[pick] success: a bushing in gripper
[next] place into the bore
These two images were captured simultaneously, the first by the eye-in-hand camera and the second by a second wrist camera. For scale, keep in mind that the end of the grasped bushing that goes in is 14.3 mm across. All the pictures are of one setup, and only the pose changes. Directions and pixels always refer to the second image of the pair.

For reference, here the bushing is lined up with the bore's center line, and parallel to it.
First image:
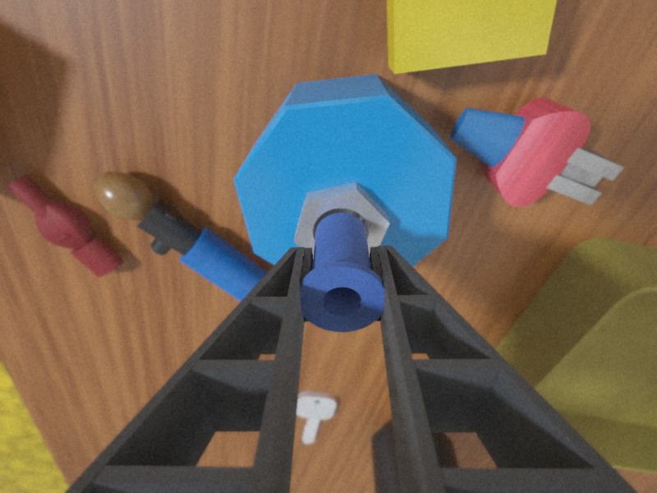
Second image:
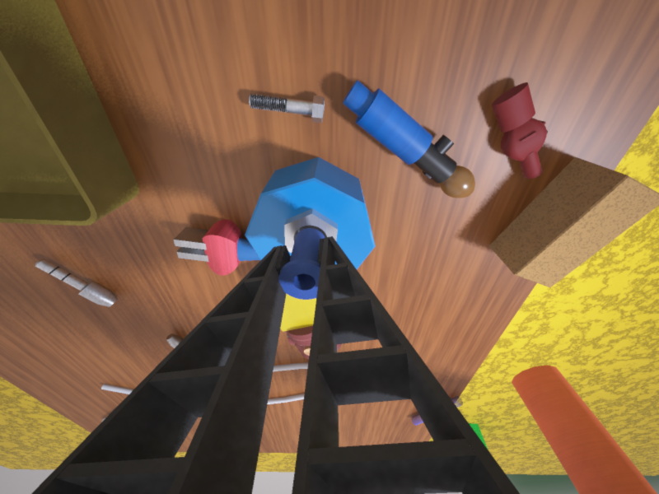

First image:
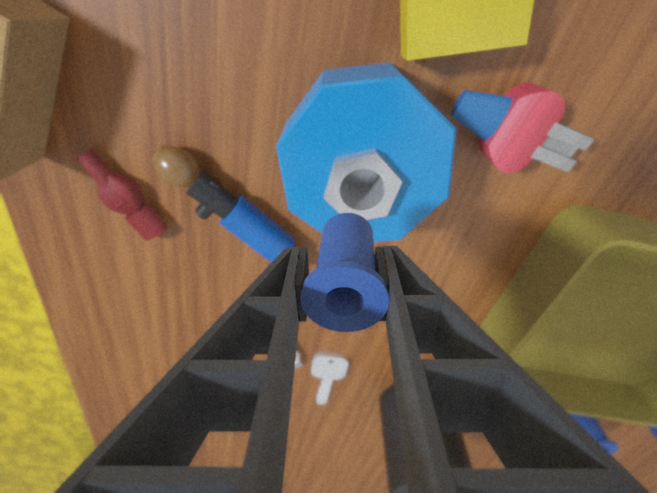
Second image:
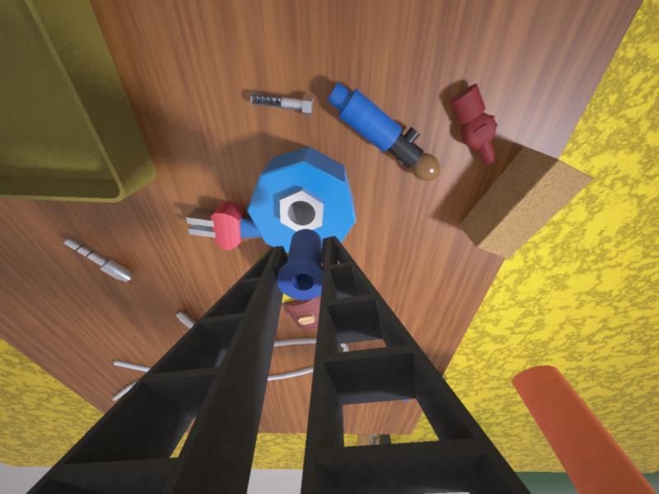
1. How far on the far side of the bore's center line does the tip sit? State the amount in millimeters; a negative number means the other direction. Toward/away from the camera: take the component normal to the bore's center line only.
-2

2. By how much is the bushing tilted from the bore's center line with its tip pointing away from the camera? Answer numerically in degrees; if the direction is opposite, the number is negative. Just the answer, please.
1

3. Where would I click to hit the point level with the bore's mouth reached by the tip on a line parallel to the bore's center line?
(311, 212)

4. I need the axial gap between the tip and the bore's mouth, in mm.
29

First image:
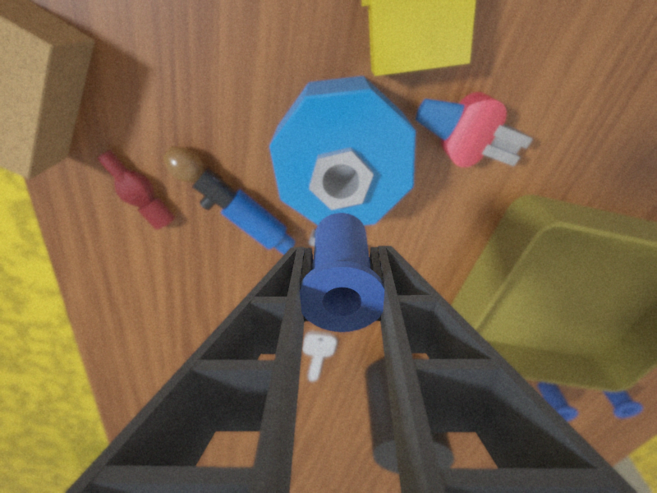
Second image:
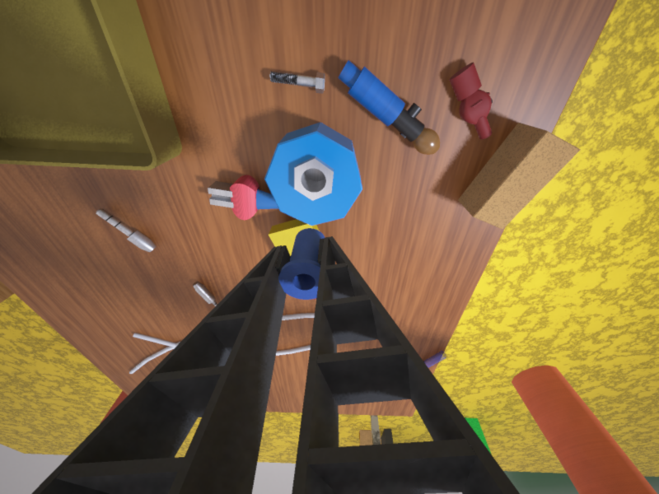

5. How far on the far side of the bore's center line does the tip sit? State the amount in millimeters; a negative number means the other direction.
7

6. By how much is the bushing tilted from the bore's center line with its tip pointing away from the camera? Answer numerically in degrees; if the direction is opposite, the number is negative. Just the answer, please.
1

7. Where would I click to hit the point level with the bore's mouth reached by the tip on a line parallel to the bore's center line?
(319, 192)

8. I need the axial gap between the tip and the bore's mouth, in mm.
55

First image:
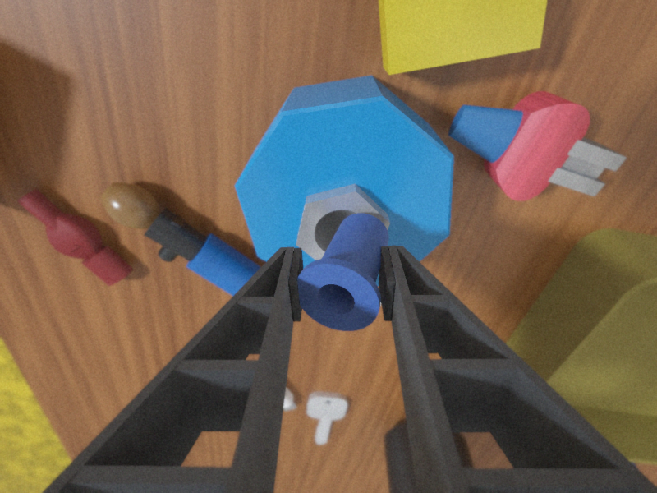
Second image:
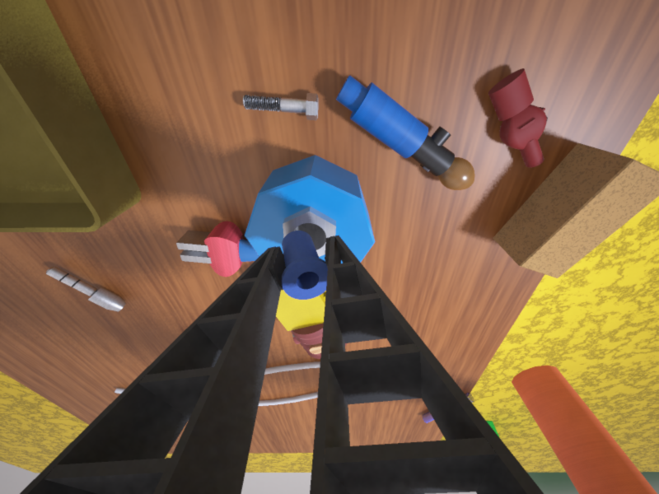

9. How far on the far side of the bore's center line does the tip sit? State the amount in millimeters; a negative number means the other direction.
3

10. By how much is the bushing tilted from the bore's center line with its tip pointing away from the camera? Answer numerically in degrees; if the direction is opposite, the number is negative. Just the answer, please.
7

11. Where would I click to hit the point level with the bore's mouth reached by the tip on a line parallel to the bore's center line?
(297, 241)

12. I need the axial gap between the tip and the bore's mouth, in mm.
2

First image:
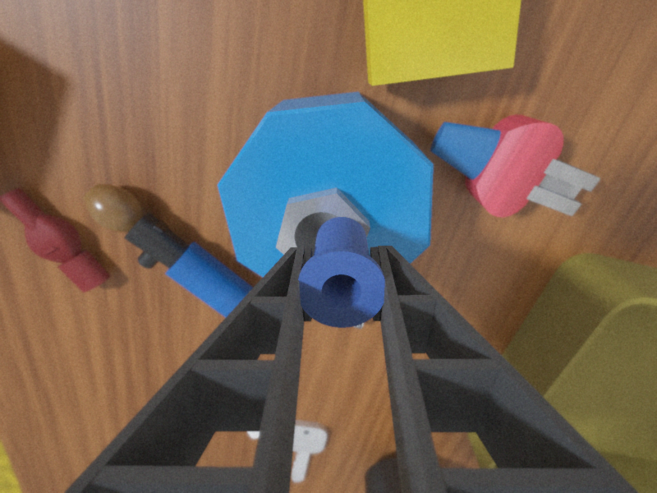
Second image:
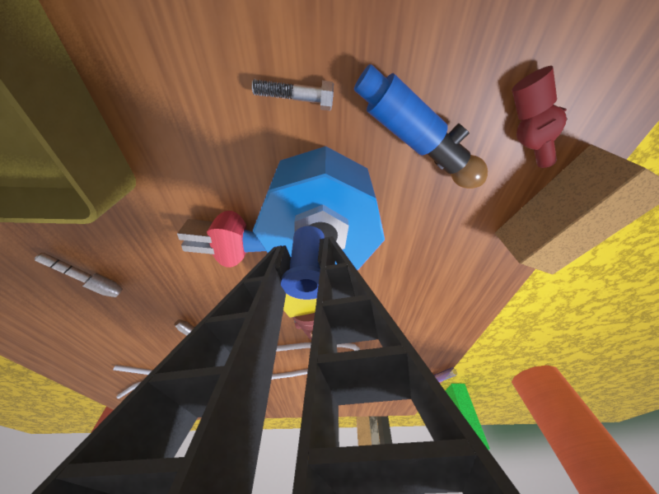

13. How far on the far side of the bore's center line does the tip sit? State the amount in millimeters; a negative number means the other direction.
1

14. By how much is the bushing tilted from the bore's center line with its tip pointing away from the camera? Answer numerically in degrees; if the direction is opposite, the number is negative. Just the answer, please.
-3

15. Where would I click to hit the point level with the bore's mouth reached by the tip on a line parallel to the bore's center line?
(309, 236)

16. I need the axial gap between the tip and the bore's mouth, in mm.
1
